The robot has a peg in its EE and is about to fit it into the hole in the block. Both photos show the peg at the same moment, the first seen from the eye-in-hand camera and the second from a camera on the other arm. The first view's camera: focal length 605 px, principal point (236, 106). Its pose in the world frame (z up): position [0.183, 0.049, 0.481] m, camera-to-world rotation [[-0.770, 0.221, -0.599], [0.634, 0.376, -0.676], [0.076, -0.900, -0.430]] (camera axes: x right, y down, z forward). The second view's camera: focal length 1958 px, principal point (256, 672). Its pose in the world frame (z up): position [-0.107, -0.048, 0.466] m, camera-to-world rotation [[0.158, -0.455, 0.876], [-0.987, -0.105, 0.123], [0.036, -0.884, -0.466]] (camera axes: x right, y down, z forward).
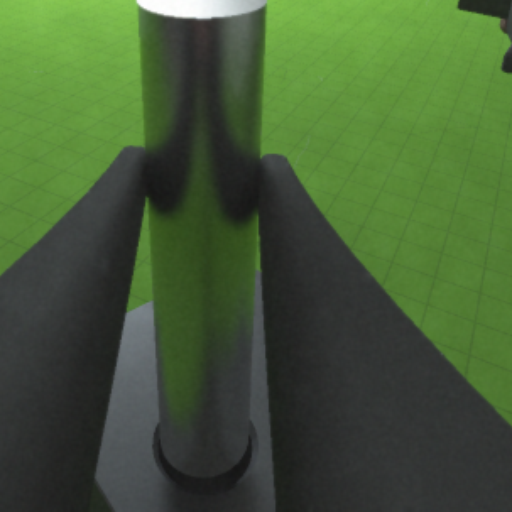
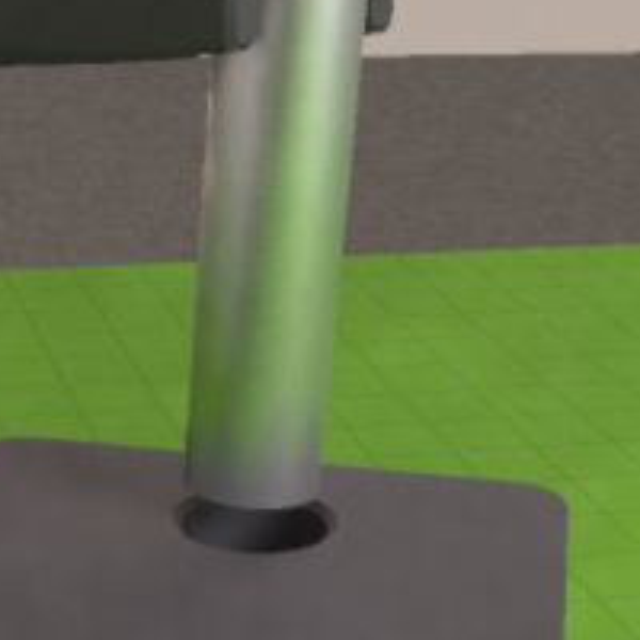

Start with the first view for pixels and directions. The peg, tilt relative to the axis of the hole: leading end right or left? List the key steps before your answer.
Leading end at (204, 434)
50 mm back along its center line: (203, 233)
If it were straight, that would be at (220, 234)
The difference has a component of 17.0 px left
At about 5.98 px/mm, that's 17.0 / 5.98 = 2.8 mm
Its tail end leans asin(2.8 / 50) = 3° that way, so its leading end points right
=> Right
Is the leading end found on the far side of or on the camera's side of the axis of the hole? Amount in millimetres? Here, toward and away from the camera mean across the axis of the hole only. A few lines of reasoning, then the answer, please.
The first view: leading end at (204, 434), hole at (205, 441)
The second view: leading end at (250, 484), hole at (254, 518)
Let g be the gap along the axis, d the offset away from the first view's camera, and s the offset to the right in the first view
s ≈ -0.4 mm
In the first view it looks 1.3 mm out along the axis: 0.58 g + 0.81 d = 1.3
In the second view it looks 4.6 mm out along the axis: 0.92 g - 0.3 d - 0.26 s = 4.6
Solving: g = 4.4 mm, d = -1.5 mm
=> Camera's side, 1.5 mm
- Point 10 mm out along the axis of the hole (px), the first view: (208, 408)
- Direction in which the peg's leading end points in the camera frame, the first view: [-0.02, 0.90, 0.43]
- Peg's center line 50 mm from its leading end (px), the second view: (283, 93)
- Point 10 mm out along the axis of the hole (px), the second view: (257, 447)
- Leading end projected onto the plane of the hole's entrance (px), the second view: (249, 514)
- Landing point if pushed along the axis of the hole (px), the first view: (203, 448)
